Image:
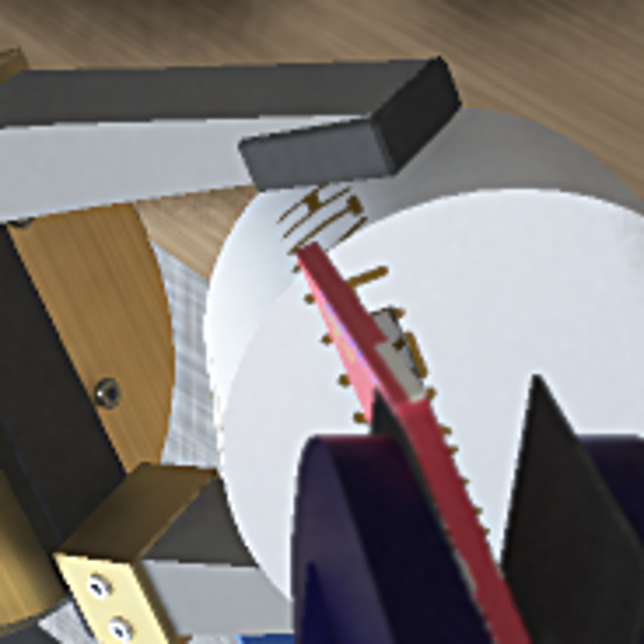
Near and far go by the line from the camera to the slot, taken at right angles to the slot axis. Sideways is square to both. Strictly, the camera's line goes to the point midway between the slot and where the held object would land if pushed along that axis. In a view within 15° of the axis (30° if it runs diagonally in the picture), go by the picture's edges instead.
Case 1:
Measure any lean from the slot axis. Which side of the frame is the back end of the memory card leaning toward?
Right
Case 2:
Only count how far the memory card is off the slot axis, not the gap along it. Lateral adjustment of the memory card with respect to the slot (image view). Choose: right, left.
Right
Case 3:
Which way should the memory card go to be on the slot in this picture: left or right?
right
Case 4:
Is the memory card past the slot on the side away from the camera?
No
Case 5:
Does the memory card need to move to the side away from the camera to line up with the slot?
Yes
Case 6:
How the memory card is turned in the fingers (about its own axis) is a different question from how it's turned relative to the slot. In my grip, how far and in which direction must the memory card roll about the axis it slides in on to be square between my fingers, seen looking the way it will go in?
24.6° clockwise
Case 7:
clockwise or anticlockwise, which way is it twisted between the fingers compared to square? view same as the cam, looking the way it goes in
anticlockwise
